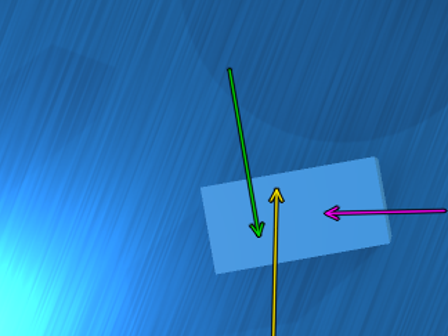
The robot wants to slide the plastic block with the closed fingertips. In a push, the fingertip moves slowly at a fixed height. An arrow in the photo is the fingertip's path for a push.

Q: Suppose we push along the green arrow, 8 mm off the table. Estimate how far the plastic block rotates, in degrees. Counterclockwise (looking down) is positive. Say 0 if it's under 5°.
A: 51
